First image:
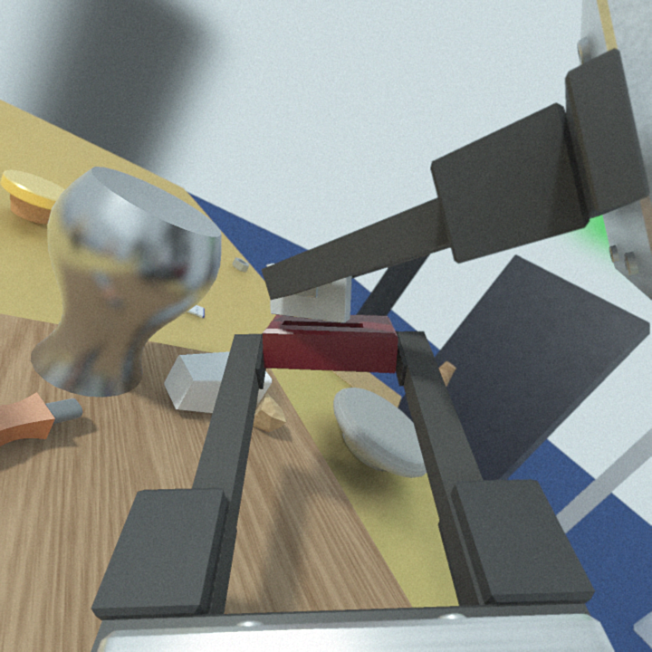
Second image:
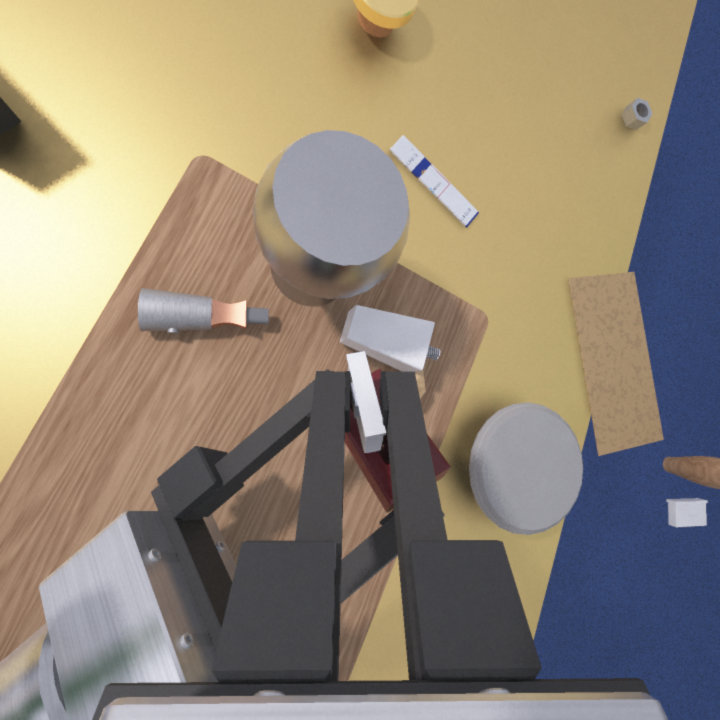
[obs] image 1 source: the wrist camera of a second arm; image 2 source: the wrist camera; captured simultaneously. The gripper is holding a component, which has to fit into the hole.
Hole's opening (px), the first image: (322,324)
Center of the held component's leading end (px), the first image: (309,316)
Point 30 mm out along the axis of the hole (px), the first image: (324,249)
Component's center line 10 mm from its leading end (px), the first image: (309,292)
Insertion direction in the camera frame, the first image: [-0.02, 0.96, 0.28]
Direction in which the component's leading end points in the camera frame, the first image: [-0.02, 0.96, 0.28]
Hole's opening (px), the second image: (372,426)
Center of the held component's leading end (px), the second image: (363,414)
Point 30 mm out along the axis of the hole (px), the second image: (376,393)
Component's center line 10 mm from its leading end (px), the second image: (364,403)
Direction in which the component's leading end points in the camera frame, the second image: [-0.02, 0.53, 0.85]
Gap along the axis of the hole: 3 mm
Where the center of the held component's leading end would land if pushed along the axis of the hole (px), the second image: (363,417)
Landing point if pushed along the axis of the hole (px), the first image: (309,324)
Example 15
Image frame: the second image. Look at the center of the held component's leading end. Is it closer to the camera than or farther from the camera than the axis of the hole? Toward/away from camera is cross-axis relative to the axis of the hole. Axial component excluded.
Farther
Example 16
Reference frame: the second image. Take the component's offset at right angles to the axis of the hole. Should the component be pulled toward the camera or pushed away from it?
pulled
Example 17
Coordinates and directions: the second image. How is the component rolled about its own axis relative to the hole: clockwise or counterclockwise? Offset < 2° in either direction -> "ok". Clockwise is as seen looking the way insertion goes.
Clockwise
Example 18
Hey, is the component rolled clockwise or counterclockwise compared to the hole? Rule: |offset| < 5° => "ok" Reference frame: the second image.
Clockwise
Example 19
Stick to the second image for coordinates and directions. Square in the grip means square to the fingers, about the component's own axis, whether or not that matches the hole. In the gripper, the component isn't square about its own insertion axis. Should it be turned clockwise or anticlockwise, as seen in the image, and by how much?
clockwise, 12°
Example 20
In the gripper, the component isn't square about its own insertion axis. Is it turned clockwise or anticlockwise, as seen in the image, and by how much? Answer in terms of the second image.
anticlockwise, 12°
